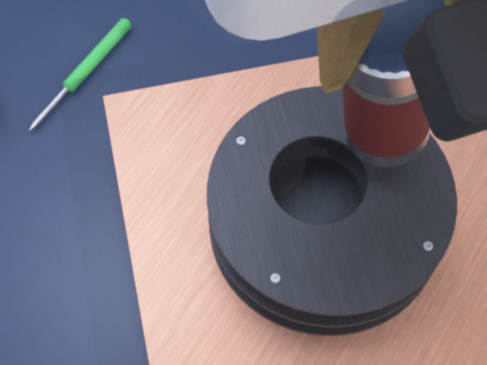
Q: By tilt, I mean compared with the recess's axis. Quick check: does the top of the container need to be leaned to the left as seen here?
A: No.
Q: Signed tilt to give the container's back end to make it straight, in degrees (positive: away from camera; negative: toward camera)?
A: +4°
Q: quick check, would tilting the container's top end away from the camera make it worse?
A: no
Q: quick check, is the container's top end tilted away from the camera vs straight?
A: no
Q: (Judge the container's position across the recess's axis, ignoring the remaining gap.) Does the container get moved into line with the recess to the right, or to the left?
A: left
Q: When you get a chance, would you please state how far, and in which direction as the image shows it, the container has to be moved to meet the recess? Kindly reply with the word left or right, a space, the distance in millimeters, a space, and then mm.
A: left 23.4 mm
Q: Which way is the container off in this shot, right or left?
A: It's off to the right.
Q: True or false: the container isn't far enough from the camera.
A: False
